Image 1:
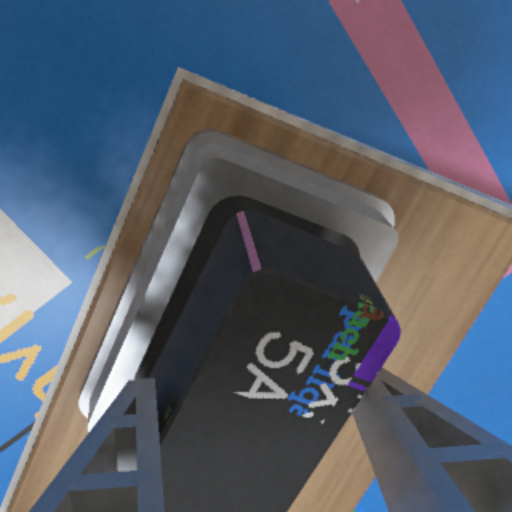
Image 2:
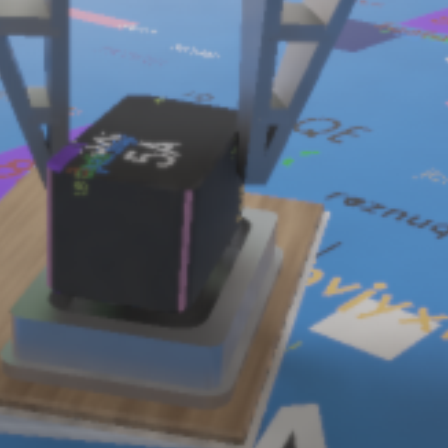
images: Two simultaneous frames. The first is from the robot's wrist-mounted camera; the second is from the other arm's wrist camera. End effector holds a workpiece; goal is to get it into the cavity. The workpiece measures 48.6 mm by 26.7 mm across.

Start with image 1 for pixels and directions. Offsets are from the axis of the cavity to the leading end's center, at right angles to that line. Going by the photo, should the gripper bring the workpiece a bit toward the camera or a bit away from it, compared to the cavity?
A bit toward the camera, 1 mm.
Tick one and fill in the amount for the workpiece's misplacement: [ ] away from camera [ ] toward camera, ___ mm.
Away from camera, 1 mm
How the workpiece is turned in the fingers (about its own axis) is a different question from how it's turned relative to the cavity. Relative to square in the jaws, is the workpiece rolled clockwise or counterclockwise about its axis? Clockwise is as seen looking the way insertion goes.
clockwise
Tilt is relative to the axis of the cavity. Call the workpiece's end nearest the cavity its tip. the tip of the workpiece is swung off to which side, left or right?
right
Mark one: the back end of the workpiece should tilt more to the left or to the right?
right
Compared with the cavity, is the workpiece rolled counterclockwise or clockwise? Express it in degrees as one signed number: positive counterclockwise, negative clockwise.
-1
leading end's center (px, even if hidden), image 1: (243, 343)
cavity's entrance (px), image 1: (236, 338)
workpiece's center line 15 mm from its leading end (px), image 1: (253, 388)
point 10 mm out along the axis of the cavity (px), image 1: (243, 366)
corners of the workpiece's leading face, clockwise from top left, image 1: (237, 206), (367, 259), (248, 457), (130, 419)
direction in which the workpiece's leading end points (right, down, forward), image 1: [-0.07, -0.49, 0.87]
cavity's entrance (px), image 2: (158, 258)
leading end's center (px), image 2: (152, 252)
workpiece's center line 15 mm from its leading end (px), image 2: (155, 179)
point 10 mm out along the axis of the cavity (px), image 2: (159, 211)
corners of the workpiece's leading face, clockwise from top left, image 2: (126, 200), (241, 219), (183, 316), (44, 291)
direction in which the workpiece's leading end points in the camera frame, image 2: [-0.12, 0.88, 0.46]
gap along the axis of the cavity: 1 mm
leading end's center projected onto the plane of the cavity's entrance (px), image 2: (151, 257)
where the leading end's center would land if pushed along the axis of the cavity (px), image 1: (242, 340)
